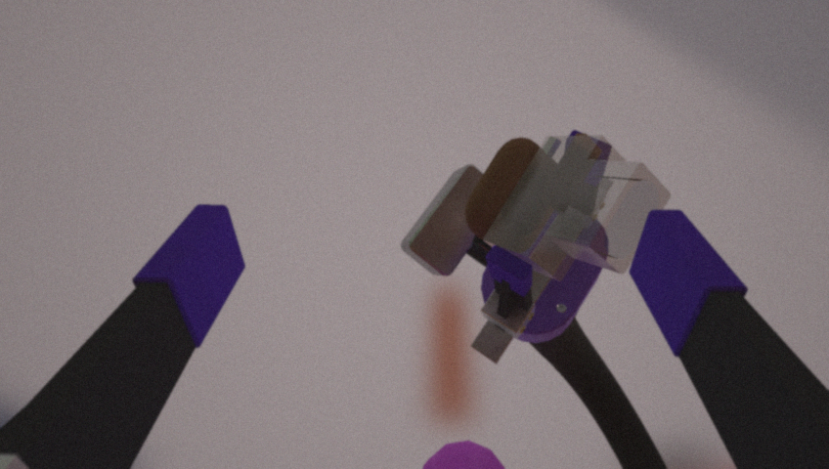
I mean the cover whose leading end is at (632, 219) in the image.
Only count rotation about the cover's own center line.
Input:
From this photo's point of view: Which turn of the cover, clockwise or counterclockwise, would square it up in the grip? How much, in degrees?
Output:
Clockwise, 7°
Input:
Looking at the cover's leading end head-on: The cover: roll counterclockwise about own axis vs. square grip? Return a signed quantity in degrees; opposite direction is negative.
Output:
7
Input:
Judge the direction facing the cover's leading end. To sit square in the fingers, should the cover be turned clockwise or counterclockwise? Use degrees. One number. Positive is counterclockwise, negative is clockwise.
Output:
-7
